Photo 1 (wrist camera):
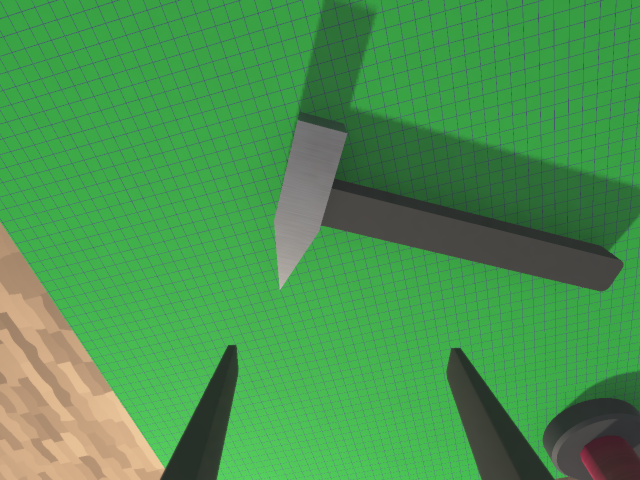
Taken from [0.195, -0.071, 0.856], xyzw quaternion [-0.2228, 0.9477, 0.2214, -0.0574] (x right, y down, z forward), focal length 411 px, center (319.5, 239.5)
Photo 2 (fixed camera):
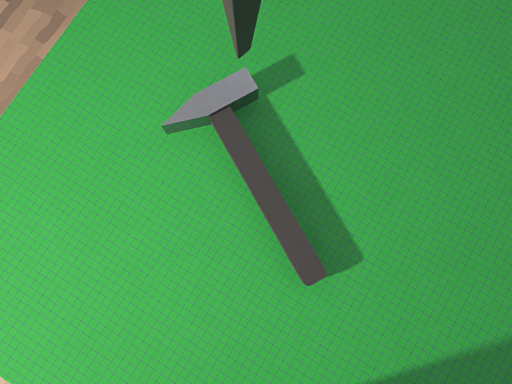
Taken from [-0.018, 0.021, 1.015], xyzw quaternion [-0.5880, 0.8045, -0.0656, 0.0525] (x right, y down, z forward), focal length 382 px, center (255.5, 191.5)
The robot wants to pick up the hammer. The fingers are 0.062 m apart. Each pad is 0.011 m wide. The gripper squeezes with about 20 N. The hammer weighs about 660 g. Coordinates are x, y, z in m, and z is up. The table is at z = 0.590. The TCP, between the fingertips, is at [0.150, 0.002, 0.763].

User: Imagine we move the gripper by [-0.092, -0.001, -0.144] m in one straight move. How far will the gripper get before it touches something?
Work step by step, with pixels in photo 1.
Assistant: Path of the gripper's tip: [343, 358] to [455, 249]
Height above the table: 0.173 m to 0.029 m
Nothing is in the way.
Answer: All the way
